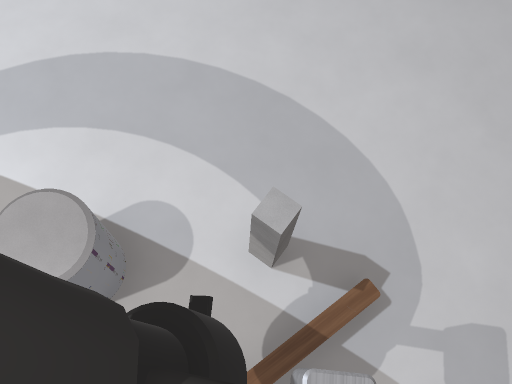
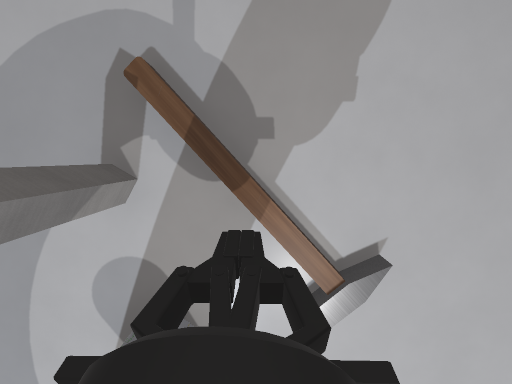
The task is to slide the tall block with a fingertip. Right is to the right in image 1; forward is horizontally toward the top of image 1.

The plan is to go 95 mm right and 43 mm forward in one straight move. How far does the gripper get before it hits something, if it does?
All the way
